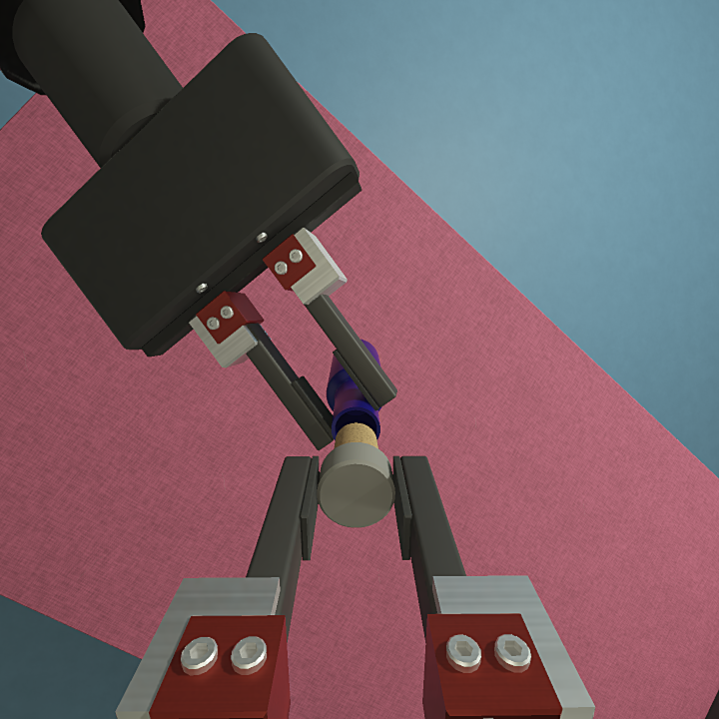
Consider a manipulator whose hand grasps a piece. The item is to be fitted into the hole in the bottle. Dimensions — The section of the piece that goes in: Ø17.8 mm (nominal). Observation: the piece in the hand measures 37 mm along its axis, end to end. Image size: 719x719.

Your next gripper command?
It's lined up and straight, so push it straight in.

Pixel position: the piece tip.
(356, 442)

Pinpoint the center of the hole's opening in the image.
(356, 429)

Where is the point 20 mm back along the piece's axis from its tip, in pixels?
(356, 468)

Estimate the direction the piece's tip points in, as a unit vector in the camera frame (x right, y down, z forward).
[-0.01, -0.27, 0.96]

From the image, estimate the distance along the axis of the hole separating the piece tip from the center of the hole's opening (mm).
11.4

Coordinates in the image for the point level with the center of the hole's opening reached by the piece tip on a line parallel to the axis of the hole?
(356, 429)

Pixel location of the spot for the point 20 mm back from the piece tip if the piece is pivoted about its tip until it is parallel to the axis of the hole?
(356, 468)
